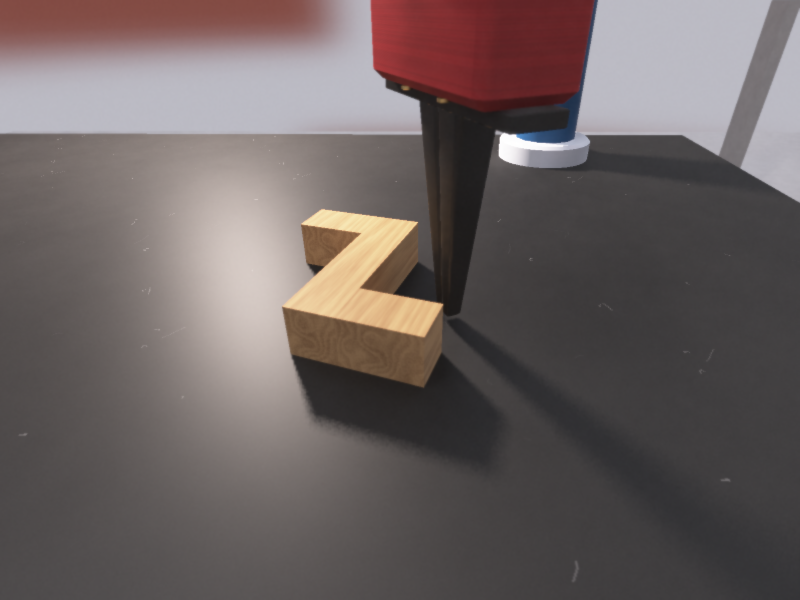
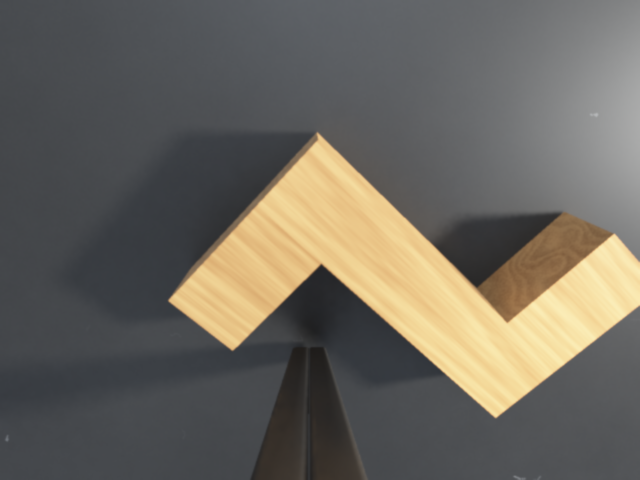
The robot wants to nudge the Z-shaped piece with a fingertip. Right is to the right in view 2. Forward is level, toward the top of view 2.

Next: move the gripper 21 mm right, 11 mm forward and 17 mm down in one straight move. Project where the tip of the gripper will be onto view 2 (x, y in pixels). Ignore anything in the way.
(359, 306)

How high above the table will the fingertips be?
-13 mm

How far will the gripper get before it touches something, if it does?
About 9 mm

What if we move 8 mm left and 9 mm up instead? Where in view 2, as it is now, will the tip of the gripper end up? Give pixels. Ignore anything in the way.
(288, 368)

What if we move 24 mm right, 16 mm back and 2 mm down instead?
(369, 385)
